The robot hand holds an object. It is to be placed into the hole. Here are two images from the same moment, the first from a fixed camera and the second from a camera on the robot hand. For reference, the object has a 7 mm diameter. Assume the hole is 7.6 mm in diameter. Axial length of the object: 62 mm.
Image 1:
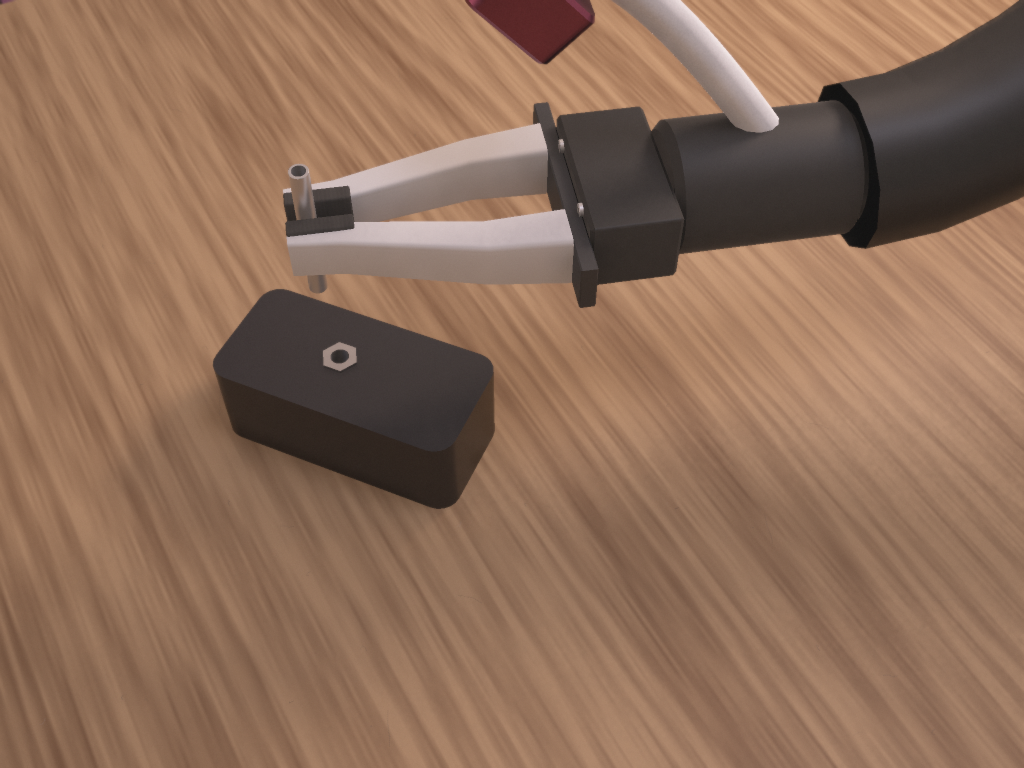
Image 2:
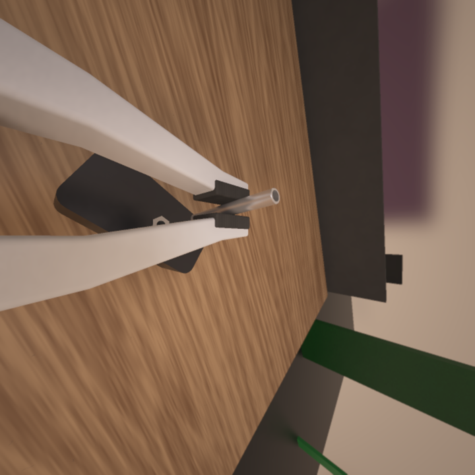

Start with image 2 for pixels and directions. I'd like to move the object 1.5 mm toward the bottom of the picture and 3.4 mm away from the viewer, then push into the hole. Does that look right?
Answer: No. That move goes the wrong way. Tilt the object's back end 5 degrees toward the bottom of the picture, pivoting on its tip. Shift the object 1.5 mm toward the bottom of the picture and 3.4 mm toward the viewer. Then guide it straight in.
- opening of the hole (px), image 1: [339, 356]
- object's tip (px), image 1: [318, 286]
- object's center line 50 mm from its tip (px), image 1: [302, 195]
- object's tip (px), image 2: [195, 219]
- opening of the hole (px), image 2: [161, 225]
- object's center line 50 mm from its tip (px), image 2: [254, 202]
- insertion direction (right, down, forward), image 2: [-0.73, 0.00, 0.68]
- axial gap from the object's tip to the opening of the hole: 44.3 mm
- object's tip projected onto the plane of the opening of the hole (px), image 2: [164, 222]
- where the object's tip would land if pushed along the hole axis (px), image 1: [332, 361]
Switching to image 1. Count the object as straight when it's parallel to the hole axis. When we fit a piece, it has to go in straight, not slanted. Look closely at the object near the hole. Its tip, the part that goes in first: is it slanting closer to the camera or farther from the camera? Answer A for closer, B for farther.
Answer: B
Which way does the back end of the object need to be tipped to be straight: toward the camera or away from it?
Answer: The back end needs to be tipped away from the camera.
